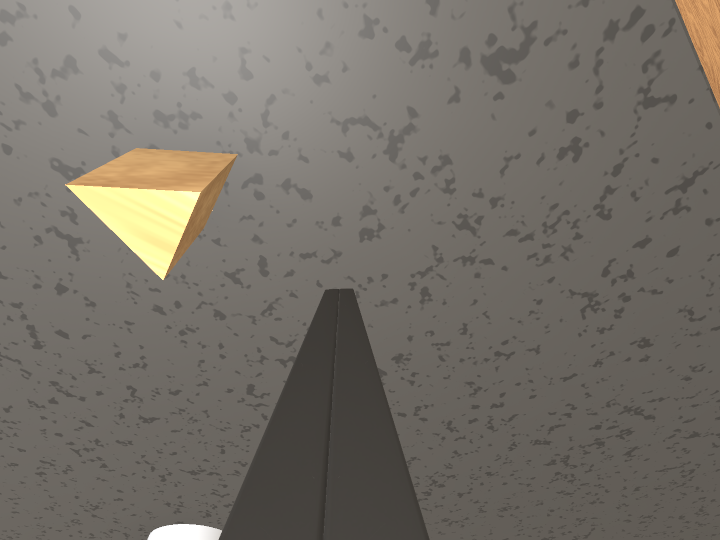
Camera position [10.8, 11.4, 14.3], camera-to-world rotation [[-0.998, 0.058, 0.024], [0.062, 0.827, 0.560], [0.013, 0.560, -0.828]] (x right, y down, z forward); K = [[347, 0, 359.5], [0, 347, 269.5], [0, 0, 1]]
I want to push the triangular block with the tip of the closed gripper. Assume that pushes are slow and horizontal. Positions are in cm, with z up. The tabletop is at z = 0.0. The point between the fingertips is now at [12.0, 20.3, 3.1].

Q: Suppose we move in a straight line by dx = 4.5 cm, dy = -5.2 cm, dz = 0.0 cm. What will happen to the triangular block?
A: It slides, and turns counterclockwise by about 35° (seen from above).
